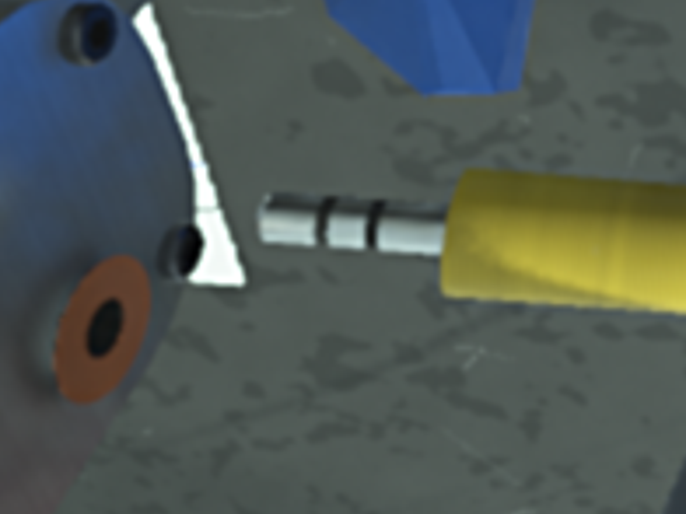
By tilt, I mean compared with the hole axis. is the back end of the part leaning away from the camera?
yes

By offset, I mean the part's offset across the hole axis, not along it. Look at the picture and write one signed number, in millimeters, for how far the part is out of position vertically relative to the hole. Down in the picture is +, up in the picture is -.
-8.3 mm

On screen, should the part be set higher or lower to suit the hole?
lower

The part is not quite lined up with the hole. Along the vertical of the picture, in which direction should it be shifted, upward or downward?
Downward

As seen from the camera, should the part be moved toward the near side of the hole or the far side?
near

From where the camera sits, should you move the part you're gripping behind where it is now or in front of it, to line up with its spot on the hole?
In front

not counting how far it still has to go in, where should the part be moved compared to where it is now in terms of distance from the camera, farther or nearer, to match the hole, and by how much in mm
nearer, 0.9 mm
